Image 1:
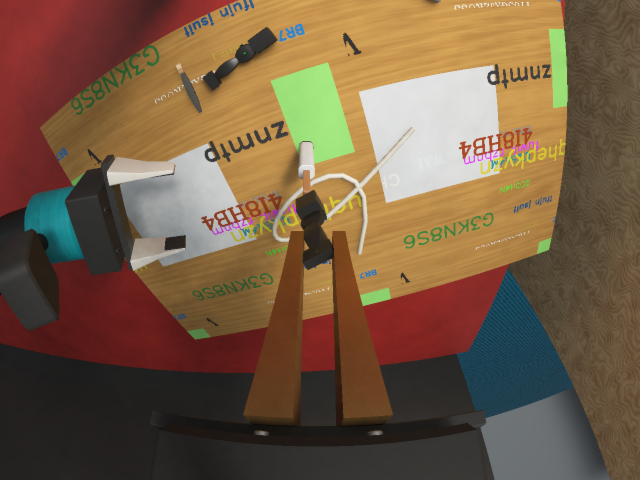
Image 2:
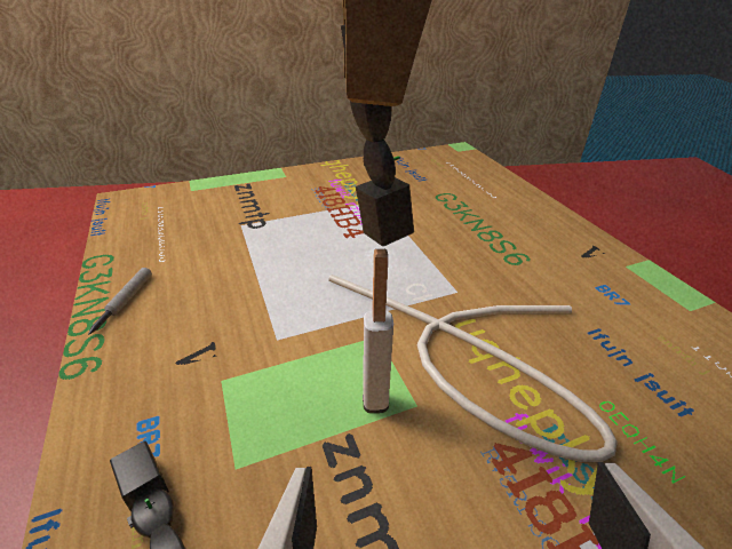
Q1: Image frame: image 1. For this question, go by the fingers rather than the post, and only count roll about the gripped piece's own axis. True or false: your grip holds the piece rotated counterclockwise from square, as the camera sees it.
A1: True
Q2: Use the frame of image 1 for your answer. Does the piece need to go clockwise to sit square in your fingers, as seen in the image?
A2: Yes
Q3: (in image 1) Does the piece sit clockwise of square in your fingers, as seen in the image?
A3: No
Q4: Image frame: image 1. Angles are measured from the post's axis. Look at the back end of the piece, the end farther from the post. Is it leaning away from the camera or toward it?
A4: Toward it
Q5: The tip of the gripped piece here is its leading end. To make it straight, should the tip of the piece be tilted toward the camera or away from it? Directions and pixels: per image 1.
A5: The tip should be tilted 9° toward the camera.
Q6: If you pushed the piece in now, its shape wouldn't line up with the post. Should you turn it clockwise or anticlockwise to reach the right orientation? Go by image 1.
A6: Turn it clockwise.
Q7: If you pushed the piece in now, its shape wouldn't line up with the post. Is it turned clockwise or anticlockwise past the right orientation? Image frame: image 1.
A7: It's turned anticlockwise past it.
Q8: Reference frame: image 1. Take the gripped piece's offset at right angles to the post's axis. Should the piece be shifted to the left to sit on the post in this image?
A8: Yes
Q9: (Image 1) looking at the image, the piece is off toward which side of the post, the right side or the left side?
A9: the right side
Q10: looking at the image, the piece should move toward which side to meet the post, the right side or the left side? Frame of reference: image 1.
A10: the left side
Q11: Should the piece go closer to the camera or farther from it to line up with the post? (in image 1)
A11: Closer
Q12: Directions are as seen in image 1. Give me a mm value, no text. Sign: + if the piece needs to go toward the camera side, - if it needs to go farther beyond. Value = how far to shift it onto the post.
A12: 2.9
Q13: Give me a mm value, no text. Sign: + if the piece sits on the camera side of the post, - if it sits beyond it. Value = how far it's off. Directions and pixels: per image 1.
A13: -2.9
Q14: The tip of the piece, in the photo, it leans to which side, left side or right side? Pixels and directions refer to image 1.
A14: left
